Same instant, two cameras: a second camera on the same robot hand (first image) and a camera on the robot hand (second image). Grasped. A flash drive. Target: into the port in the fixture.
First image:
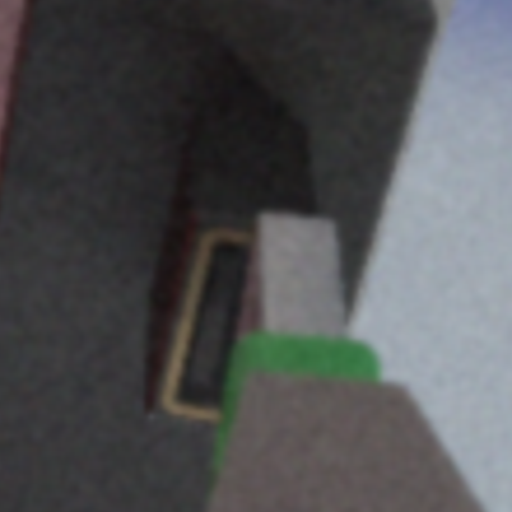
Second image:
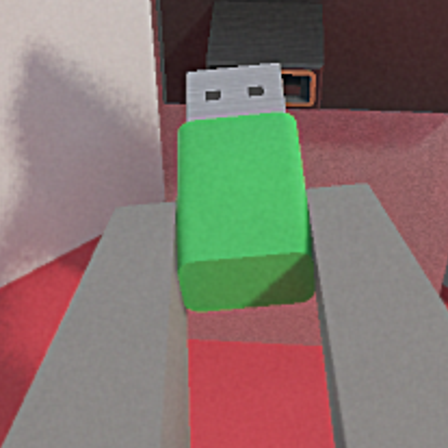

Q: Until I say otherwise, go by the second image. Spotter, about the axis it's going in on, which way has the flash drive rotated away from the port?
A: Counterclockwise

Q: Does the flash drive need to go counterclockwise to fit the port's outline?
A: No

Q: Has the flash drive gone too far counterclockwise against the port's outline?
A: Yes

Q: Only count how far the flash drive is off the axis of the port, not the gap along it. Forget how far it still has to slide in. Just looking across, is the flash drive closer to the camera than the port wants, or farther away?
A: closer

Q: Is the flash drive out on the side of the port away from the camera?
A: No

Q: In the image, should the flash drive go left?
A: No

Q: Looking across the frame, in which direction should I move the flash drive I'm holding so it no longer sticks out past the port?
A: To the right.

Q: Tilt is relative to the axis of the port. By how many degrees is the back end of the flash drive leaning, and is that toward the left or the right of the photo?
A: 5°, toward the right.

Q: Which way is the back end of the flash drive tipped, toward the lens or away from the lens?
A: Toward the lens
